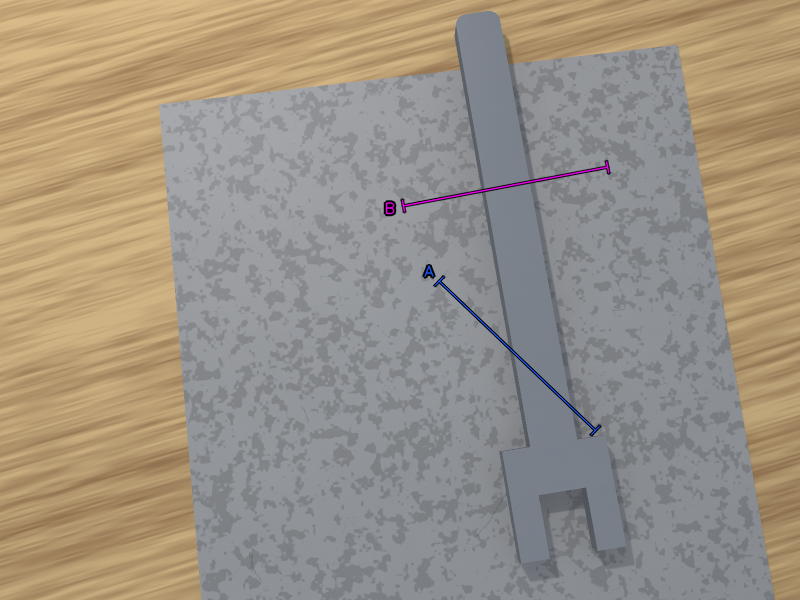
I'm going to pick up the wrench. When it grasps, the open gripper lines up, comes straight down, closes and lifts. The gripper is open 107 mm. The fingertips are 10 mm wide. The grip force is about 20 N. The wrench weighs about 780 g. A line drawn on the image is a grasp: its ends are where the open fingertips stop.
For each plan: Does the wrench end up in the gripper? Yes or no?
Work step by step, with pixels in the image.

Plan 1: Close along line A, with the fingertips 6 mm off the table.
Open fingertips: (439, 281) and (595, 430)
Way in: a finger hits the wrench at (593, 436).
Answer: No
